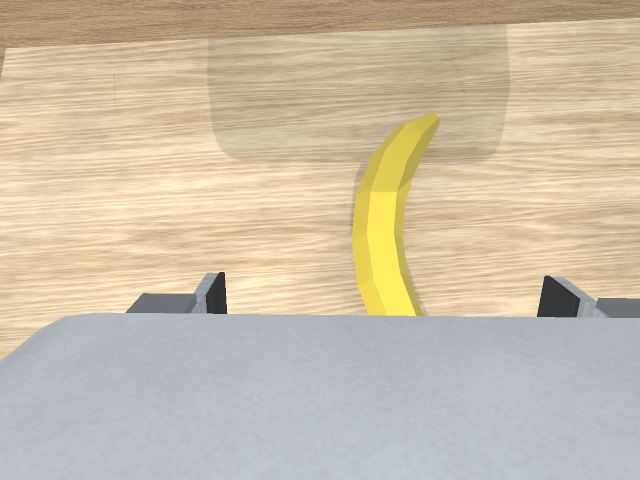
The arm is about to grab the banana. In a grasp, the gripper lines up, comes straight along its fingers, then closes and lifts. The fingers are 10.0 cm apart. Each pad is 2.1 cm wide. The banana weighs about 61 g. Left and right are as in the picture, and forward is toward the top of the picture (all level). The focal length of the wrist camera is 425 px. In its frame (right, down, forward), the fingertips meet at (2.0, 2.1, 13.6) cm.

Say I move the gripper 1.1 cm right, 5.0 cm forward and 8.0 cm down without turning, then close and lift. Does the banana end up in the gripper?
Yes.

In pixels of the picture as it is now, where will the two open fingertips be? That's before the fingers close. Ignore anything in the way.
(283, 231) and (469, 233)

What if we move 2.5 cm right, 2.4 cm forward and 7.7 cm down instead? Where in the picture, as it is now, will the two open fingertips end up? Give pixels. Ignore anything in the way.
(309, 278) and (504, 280)

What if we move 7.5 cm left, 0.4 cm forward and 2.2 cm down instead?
(35, 300) and (305, 303)

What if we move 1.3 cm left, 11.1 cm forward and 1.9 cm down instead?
(221, 56) and (448, 59)

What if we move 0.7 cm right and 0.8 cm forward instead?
(248, 277) and (554, 280)

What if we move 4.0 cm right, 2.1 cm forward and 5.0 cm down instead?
(342, 271) and (565, 273)

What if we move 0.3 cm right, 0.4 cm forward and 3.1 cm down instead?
(251, 304) and (505, 307)

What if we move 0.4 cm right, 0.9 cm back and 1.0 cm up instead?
(230, 328) and (571, 331)
